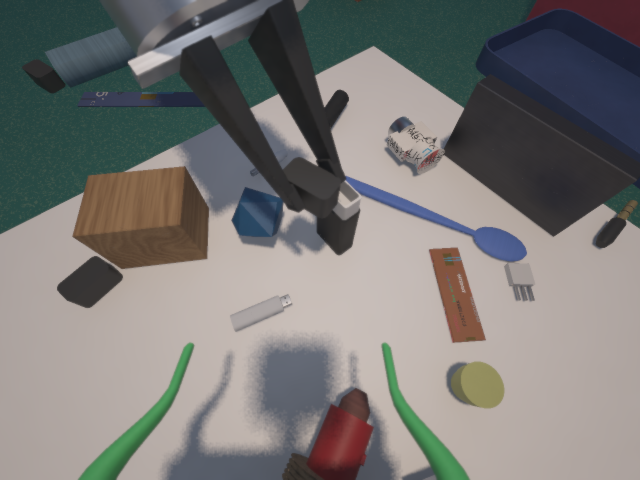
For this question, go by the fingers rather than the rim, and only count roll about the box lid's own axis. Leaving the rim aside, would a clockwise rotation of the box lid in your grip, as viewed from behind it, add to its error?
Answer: No

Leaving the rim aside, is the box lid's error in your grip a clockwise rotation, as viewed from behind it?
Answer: No

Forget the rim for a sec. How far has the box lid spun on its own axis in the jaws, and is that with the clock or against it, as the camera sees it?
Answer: 17.0 degrees against the clock

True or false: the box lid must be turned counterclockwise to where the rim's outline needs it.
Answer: False

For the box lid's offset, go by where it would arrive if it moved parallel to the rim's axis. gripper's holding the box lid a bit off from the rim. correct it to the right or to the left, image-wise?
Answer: to the right

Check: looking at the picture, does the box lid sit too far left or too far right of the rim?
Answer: Too far left

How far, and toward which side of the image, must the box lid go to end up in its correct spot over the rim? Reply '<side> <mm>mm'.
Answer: right 18.0mm

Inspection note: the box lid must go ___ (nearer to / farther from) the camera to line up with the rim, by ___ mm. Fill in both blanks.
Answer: Farther from, 8.4 mm

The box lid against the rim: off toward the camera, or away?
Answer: toward the camera
